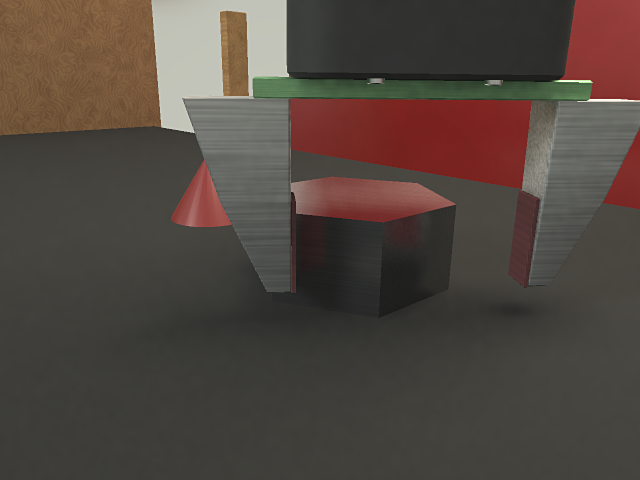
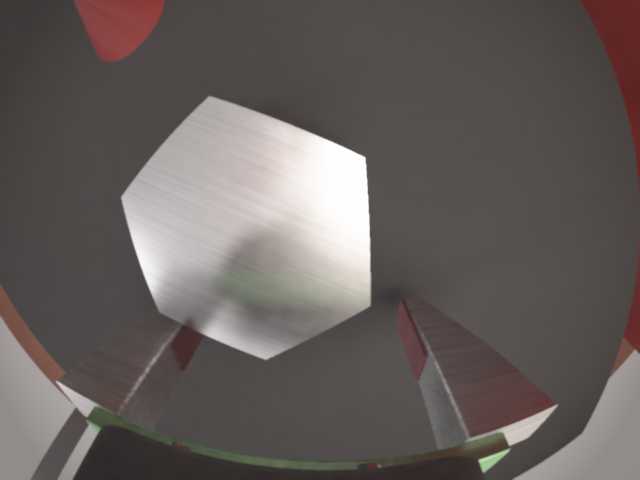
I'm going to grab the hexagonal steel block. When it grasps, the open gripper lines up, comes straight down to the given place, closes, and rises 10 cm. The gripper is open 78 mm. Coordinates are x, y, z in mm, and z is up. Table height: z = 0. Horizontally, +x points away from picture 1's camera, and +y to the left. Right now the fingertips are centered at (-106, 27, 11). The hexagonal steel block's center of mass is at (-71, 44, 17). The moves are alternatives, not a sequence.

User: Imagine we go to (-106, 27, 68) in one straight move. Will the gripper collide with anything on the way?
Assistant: No

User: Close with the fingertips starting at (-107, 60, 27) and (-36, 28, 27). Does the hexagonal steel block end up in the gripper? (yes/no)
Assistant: yes
